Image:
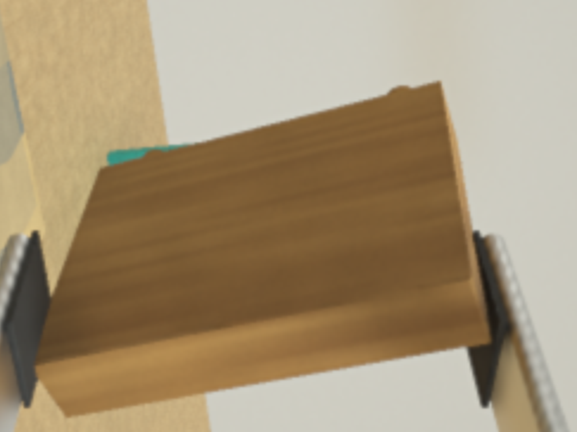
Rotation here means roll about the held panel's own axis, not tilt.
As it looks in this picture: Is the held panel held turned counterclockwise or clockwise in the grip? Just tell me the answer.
Counterclockwise
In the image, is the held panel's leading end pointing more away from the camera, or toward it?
Away
